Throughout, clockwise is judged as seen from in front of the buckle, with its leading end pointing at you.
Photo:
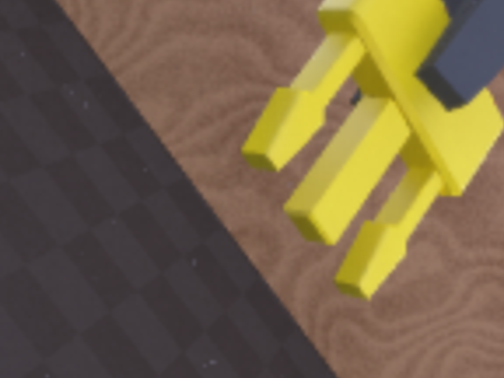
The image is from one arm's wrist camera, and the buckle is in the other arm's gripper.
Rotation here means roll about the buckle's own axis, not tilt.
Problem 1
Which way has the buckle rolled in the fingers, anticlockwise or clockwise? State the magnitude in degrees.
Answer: Clockwise, 23°
